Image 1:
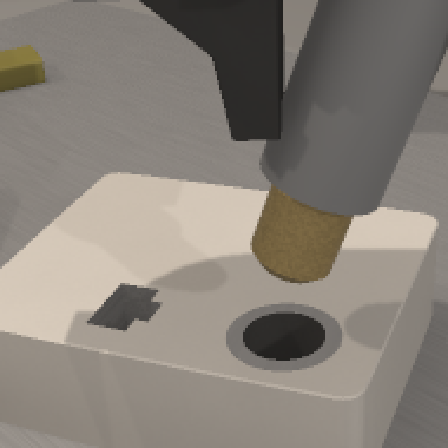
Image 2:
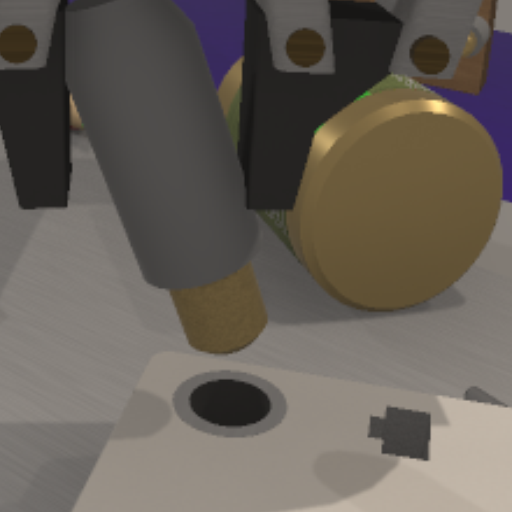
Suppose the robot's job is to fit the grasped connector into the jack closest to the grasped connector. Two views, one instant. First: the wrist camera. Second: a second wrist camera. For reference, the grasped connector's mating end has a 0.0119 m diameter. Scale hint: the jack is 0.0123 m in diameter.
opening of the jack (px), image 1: (284, 335)
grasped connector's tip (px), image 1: (287, 265)
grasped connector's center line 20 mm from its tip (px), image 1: (335, 141)
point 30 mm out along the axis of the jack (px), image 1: (278, 147)
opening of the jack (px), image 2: (230, 402)
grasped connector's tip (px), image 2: (230, 336)
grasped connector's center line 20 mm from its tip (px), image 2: (188, 215)
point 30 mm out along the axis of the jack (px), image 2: (244, 217)
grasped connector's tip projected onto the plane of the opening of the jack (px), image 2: (225, 404)
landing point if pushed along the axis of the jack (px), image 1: (289, 334)

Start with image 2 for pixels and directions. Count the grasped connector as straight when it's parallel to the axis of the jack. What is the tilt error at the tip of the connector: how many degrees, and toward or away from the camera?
4° away from the camera

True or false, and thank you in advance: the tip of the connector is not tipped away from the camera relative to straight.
False

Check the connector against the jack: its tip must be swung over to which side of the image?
Left

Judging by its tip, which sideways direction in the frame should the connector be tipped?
Left
